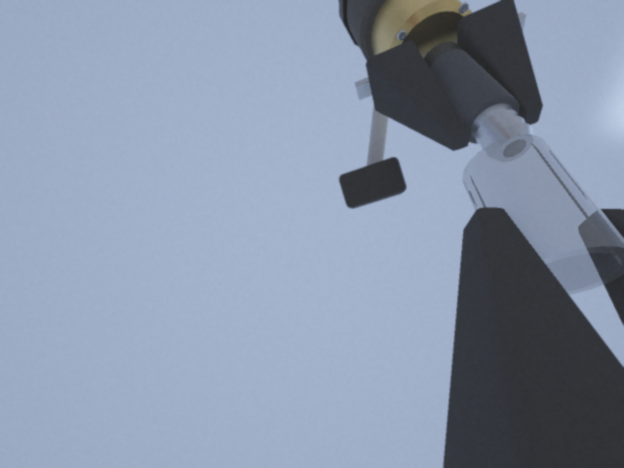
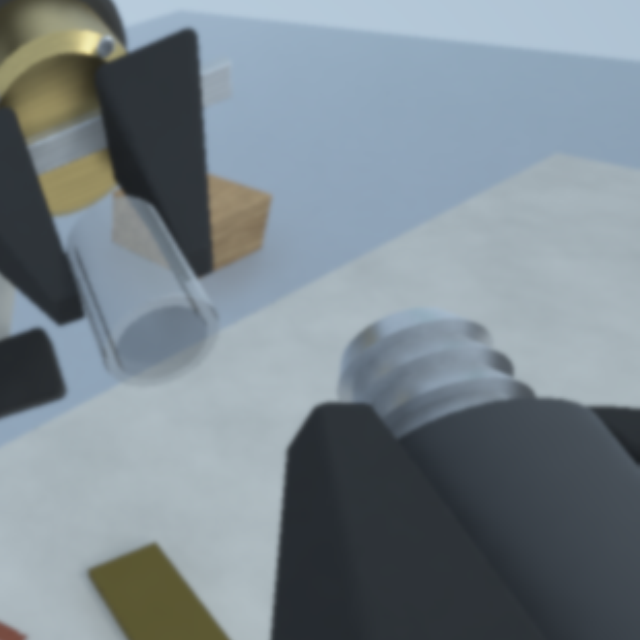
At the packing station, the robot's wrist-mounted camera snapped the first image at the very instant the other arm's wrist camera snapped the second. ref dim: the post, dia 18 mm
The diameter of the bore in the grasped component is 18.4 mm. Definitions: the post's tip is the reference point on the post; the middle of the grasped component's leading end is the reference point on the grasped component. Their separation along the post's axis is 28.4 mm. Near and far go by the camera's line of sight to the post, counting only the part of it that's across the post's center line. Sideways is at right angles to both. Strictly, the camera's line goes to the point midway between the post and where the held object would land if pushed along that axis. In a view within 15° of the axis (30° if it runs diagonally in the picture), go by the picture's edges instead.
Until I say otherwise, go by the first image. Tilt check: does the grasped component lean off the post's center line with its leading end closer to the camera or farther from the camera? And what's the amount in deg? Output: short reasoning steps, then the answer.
Leading end at [503, 167]
30 mm back along its center line: [551, 247]
If it were straight, that would be at [566, 247]
The difference has a component of 5.3 px closer to the camera
At about 1.73 px/mm, that's 5.3 / 1.73 = 3.1 mm
Its back end leans asin(3.1 / 30) = 6° that way, so its leading end points farther from the camera
Final answer: 6° farther
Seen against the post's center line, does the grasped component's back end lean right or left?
Left
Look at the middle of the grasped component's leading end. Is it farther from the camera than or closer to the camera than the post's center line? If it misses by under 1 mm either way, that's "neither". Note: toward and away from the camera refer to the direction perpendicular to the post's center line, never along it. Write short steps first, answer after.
The first image: leading end at [503, 167], post at [514, 148]
The second image: leading end at [161, 344], post at [397, 348]
Let g be the gap along the axis, d the offset away from the first image's camera, and s the offset to the right in the first image
s ≈ -5.9 mm
In the first image it looks 2.7 mm out along the axis: 0.79 g + 0.61 d + 0.01 s = 2.7
In the second image it looks -33.0 mm across the axis (right is positive): 0.97 d + 0.25 s = -33.0
Solving: g = 28.6 mm, d = -32.5 mm
Final answer: Closer
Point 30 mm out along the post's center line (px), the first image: [559, 200]
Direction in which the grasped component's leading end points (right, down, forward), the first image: [0.02, -0.79, 0.61]
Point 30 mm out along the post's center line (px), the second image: [324, 226]
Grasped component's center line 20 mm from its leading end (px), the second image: [133, 286]
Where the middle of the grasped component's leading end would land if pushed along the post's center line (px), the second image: [189, 458]
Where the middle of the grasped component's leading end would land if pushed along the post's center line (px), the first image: [463, 116]
